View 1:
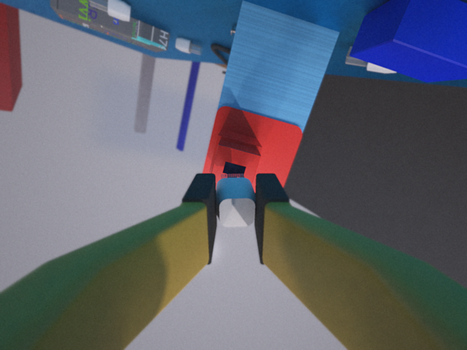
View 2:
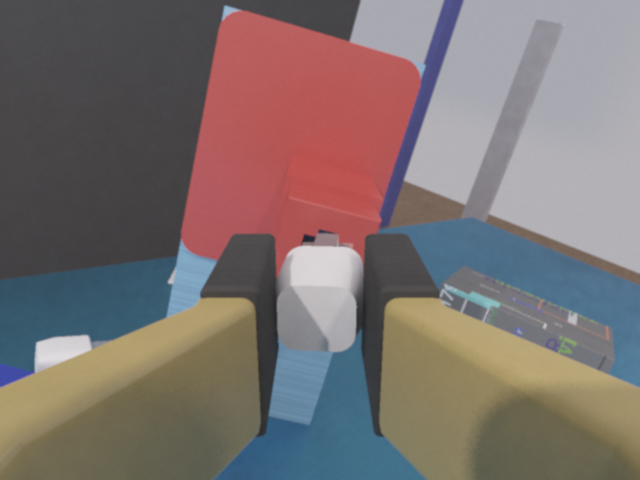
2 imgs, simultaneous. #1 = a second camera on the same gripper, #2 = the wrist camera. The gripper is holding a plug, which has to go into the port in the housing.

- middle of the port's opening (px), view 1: (234, 169)
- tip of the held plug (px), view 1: (232, 179)
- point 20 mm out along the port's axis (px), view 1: (234, 182)
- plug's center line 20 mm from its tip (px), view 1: (234, 196)
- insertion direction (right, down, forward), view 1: [0.00, -0.32, 0.95]
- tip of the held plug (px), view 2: (327, 255)
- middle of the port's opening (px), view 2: (323, 251)
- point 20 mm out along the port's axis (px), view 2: (323, 283)
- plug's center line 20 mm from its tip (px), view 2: (321, 288)
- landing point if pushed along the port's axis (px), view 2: (327, 242)
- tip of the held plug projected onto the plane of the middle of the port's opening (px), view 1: (232, 173)

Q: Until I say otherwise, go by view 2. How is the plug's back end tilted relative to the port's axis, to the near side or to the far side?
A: near side

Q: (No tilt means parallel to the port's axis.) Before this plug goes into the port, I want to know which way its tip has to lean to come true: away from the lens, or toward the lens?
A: Toward the lens

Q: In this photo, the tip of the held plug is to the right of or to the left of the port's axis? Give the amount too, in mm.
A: 1 mm right

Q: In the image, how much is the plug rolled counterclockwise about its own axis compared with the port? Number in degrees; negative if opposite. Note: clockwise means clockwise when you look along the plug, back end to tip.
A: 15

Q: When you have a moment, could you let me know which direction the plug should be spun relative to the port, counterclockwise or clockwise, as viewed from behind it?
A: Clockwise

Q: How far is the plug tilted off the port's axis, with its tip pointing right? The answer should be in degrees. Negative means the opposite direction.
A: 4

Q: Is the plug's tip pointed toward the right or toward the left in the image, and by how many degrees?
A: Toward the right, 4°

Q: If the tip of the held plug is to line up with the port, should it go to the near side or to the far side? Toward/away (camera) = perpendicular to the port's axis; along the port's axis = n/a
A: far side

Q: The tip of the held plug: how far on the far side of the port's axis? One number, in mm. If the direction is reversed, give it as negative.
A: -2

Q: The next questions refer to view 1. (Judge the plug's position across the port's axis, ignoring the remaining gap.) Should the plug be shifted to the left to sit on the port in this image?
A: No

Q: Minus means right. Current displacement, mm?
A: 1 mm

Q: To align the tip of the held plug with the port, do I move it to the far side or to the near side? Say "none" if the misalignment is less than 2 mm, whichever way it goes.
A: near side

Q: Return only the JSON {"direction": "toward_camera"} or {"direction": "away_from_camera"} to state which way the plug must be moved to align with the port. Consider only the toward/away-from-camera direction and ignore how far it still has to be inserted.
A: {"direction": "toward_camera"}

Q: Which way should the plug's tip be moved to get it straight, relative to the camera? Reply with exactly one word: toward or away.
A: away

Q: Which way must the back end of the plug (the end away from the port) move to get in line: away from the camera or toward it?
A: Toward it
